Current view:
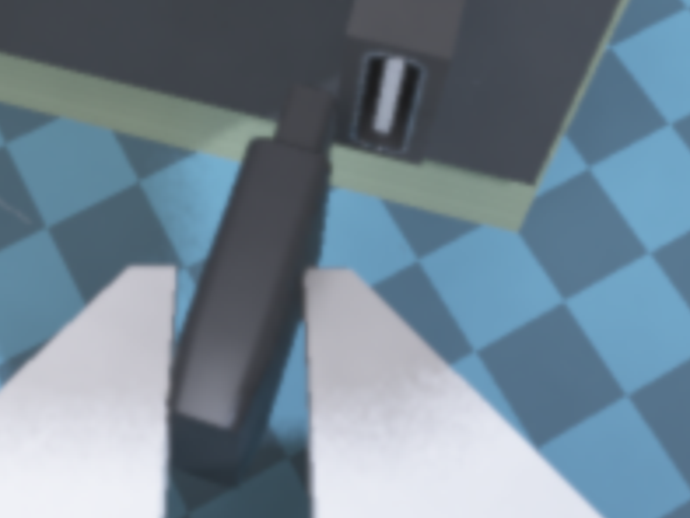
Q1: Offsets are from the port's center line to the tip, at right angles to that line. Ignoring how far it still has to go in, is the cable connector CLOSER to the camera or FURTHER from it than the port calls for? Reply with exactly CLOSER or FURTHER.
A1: FURTHER
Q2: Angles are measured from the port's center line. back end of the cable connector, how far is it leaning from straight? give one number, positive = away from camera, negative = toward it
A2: -2°
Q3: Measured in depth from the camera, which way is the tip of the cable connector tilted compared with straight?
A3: Away from the camera
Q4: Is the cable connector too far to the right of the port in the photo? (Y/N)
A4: N
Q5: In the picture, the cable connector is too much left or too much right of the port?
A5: Too much left
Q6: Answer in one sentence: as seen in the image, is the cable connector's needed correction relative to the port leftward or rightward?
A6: Its needed correction is rightward.
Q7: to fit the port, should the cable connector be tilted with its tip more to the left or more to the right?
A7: left
